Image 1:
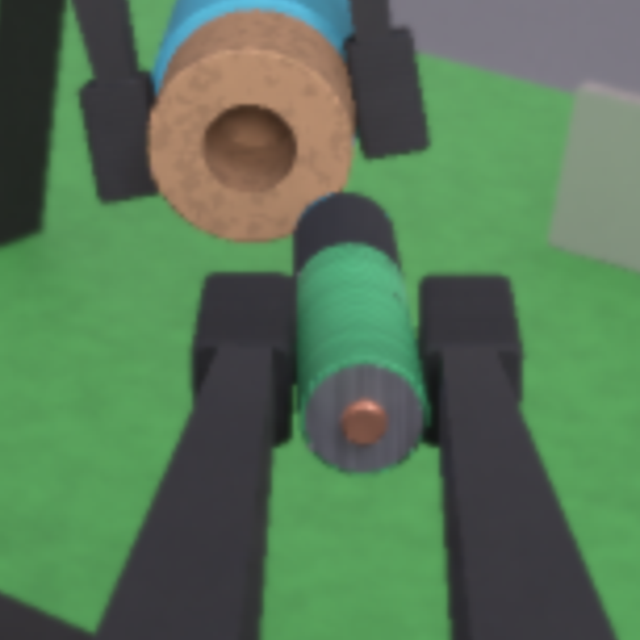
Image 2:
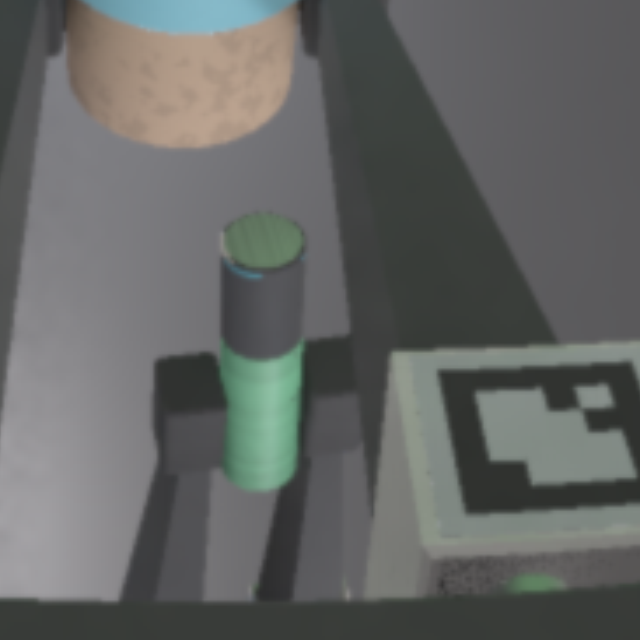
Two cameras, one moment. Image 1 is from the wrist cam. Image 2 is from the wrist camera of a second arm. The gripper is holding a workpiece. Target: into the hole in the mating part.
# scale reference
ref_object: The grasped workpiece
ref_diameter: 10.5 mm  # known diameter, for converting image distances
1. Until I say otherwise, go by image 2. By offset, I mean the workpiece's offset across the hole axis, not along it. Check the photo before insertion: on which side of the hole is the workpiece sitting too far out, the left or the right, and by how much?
The right, 11.1 mm
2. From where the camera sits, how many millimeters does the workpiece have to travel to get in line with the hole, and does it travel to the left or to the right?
11.1 mm, to the left
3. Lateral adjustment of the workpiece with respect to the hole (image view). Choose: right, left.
Left
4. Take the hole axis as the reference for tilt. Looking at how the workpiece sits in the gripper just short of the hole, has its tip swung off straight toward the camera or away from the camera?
Its tip has swung 4° away from the camera.
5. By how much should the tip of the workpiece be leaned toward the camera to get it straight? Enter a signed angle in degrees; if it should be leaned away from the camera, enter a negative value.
4°
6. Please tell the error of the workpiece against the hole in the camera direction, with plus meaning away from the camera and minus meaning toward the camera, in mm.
+1.9 mm
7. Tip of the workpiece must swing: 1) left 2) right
2
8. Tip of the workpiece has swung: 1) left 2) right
1
